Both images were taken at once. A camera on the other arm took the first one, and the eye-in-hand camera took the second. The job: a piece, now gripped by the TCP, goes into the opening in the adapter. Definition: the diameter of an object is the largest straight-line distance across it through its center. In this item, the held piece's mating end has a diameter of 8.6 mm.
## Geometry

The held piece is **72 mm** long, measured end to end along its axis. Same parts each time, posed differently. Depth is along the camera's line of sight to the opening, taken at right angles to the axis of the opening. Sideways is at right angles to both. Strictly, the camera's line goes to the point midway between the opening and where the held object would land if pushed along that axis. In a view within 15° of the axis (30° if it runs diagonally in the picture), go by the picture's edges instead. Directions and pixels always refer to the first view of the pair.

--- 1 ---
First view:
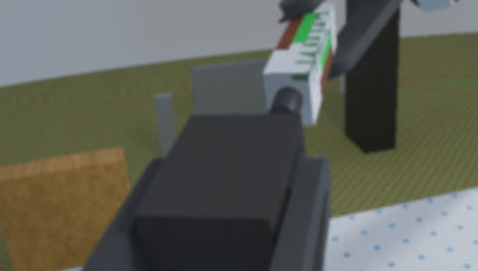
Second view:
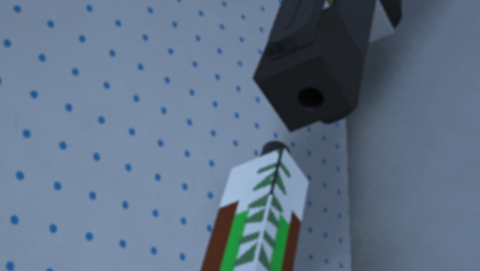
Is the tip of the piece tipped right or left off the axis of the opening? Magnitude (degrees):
0°
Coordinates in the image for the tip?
(282, 117)

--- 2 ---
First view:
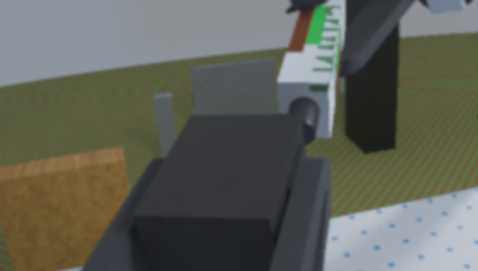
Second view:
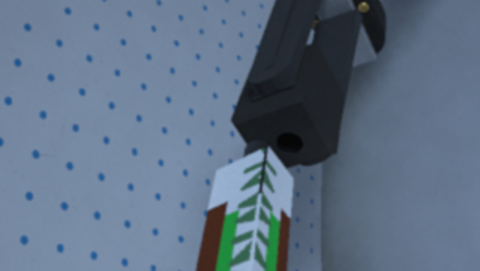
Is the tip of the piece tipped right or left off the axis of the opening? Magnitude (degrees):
3° right
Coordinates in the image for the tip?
(299, 133)

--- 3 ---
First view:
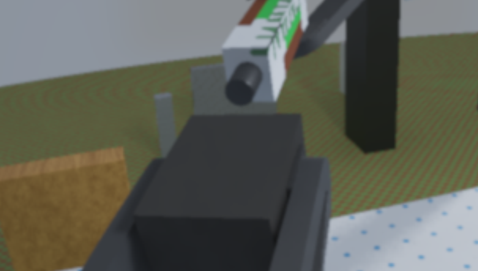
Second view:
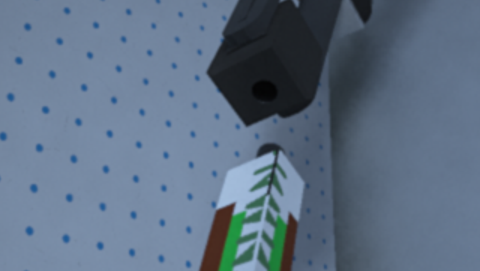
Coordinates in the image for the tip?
(239, 93)

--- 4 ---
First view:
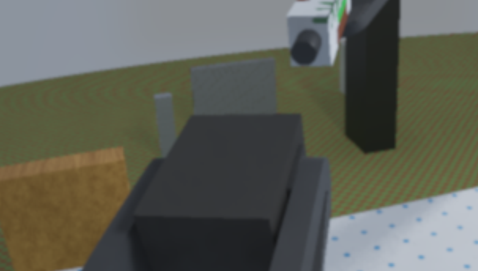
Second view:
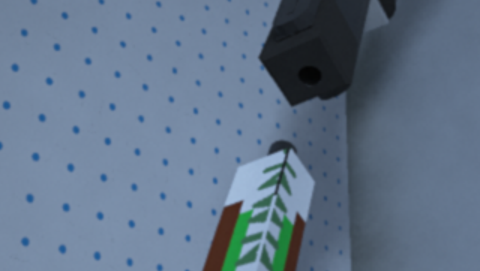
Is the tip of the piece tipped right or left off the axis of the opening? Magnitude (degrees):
1° left
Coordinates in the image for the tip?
(303, 53)
